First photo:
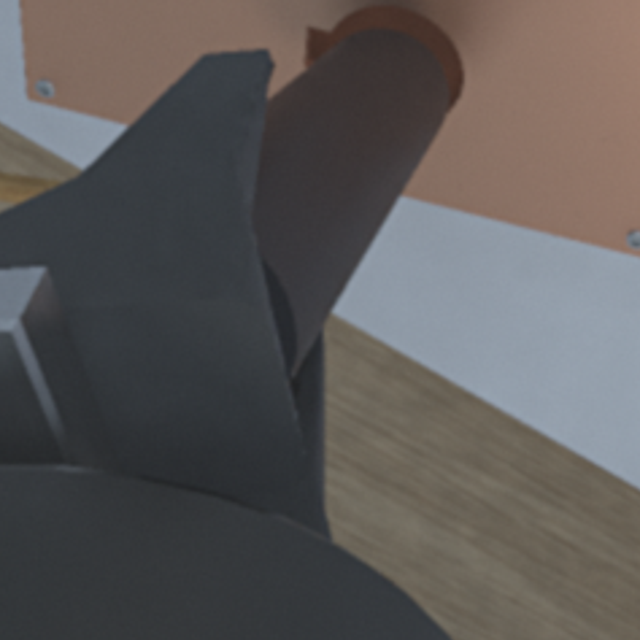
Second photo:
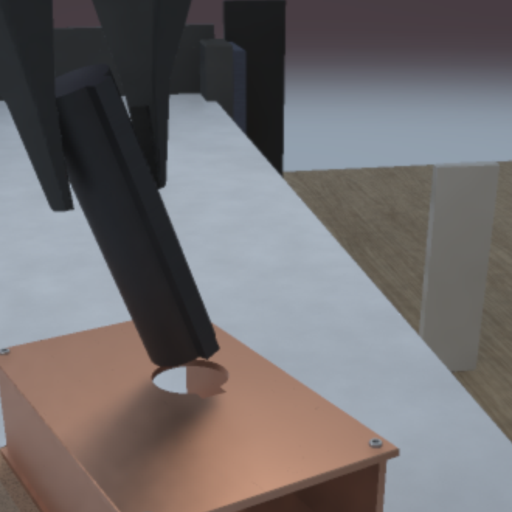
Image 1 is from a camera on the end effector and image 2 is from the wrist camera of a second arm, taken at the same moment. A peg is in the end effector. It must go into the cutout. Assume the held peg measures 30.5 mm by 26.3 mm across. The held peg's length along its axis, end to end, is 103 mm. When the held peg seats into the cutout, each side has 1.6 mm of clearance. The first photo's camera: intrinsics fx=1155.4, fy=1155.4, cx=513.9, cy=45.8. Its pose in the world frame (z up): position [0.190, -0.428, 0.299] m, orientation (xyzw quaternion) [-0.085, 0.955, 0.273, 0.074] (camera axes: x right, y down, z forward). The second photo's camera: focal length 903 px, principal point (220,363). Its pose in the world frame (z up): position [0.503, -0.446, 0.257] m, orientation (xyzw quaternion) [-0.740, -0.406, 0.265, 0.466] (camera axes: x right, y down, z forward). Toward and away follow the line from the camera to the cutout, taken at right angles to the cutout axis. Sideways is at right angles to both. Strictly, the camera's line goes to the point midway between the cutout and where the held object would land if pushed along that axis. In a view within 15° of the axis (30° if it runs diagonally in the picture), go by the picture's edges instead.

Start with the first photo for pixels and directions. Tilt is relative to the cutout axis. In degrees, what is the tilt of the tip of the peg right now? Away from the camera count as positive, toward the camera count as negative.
+19°

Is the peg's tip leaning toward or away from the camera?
It's leaning away from the camera.

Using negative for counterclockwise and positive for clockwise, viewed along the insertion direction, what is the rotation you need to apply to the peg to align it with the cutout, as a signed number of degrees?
+15°

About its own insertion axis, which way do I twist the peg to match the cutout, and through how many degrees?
Clockwise, through 15 degrees.

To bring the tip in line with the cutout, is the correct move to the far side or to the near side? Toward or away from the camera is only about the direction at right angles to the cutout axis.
Far side

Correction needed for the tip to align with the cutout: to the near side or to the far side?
Far side

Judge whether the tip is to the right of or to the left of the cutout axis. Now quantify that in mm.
Right, 0.4 mm

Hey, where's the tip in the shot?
(382,94)

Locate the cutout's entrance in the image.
(393,68)

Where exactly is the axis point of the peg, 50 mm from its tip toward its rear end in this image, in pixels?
(312,175)

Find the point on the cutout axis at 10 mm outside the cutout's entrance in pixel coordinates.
(379,95)

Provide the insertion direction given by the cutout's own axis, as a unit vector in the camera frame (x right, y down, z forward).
[0.19, -0.51, 0.84]

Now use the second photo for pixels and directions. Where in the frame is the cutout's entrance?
(190,375)

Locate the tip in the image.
(182,345)

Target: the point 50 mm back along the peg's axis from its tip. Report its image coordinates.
(133,229)

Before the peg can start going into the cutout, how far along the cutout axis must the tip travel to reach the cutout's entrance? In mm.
12.8 mm

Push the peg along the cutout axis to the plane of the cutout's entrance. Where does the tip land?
(183,376)

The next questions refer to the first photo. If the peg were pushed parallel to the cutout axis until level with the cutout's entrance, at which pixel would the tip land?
(400,60)

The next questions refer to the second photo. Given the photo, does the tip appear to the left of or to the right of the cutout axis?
Left
